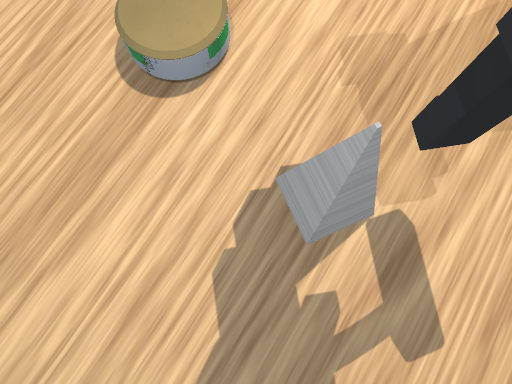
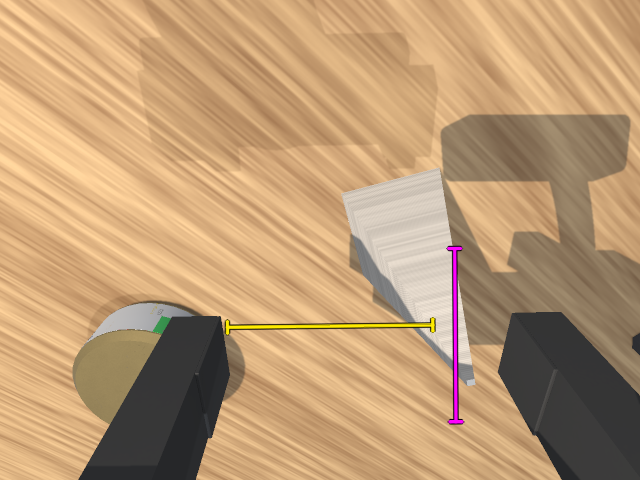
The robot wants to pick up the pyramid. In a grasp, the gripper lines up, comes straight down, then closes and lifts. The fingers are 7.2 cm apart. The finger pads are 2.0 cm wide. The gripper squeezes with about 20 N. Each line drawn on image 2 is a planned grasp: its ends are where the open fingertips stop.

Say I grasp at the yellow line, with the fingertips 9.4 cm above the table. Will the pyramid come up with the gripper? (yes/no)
no

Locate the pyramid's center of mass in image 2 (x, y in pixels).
(409, 249)
